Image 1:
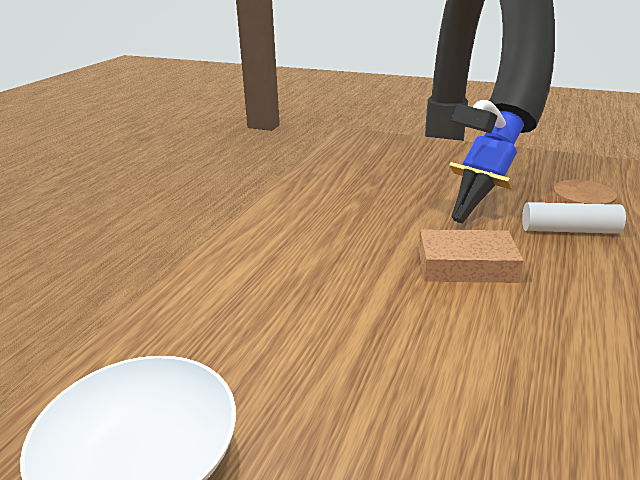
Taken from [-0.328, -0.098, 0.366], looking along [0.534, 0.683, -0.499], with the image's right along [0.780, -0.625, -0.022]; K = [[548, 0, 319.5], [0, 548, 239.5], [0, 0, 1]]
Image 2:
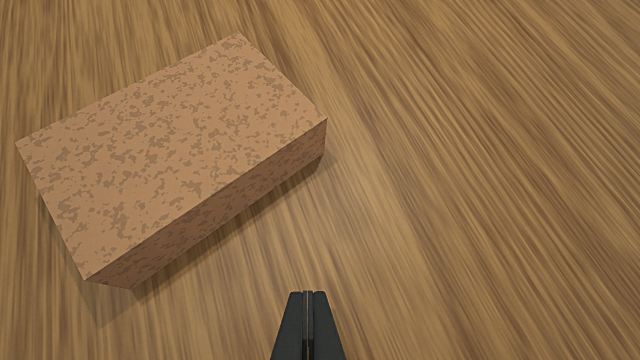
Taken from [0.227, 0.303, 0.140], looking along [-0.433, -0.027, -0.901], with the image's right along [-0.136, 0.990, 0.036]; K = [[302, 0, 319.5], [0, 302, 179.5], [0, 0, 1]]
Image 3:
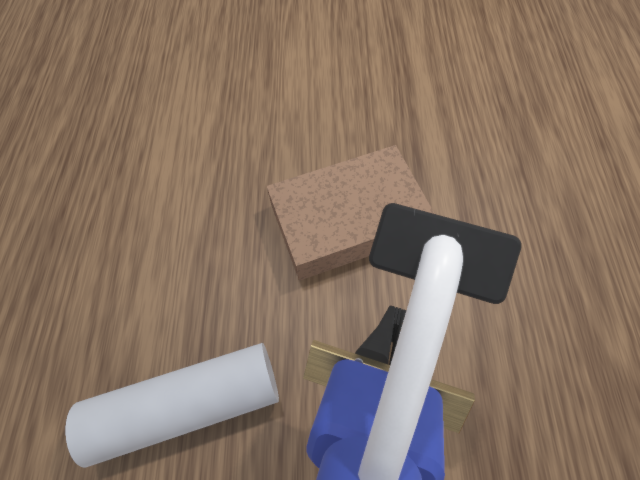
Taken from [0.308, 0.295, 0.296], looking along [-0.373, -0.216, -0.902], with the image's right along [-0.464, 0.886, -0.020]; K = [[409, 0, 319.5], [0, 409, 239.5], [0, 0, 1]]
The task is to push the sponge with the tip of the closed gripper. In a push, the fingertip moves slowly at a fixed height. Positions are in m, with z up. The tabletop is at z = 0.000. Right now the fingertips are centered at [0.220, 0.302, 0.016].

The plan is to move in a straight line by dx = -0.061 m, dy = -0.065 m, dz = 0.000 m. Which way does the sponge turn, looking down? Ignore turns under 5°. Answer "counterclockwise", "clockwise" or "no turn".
no turn
